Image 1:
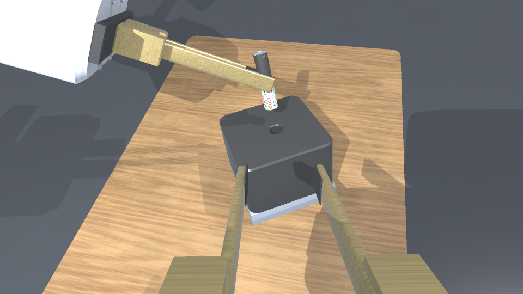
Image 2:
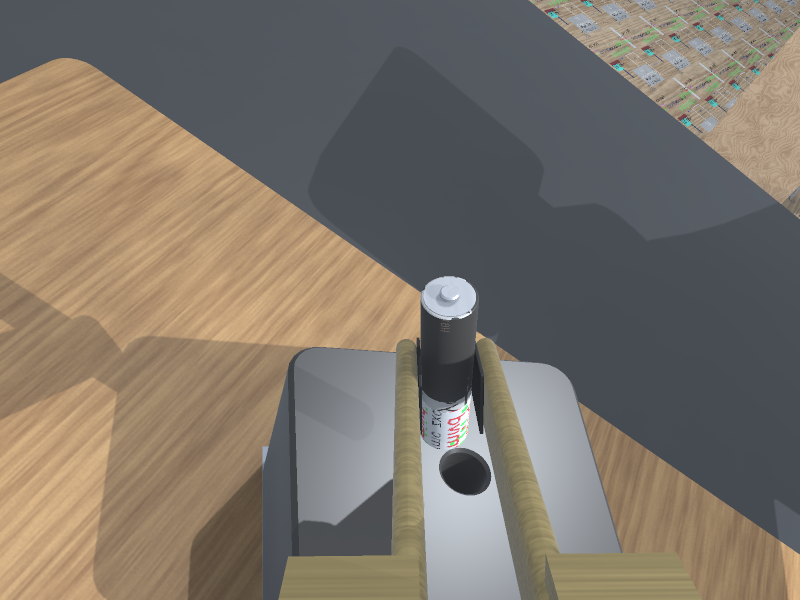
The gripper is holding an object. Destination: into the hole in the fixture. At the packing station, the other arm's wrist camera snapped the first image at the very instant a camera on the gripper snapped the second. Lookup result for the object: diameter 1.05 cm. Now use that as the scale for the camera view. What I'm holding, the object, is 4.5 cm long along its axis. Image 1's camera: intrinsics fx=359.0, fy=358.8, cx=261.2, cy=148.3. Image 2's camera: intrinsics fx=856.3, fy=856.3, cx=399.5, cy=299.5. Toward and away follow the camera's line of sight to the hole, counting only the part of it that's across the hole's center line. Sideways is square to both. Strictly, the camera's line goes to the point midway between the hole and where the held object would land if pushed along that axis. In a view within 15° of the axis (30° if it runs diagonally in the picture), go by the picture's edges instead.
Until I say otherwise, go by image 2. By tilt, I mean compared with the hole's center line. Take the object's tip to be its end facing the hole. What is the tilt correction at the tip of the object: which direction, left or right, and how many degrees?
Left, 12.5°
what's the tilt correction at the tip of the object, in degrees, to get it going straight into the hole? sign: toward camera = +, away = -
+8.1°
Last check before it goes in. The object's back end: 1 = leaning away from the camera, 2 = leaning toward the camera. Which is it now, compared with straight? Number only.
2
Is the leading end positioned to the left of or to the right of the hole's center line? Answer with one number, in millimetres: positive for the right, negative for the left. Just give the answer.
-8.6
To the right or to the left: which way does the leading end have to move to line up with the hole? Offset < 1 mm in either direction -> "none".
Right
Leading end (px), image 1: [271, 107]
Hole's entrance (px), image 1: [275, 129]
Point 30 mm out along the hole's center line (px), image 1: [271, 97]
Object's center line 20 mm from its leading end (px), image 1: [266, 83]
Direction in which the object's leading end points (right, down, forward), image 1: [0.21, 0.87, 0.44]
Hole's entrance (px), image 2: [465, 471]
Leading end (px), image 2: [443, 429]
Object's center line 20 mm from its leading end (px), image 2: [446, 375]
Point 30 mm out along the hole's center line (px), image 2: [508, 396]
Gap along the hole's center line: 14.7 mm
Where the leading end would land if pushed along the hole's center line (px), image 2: [426, 465]
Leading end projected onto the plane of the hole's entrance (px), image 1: [273, 122]
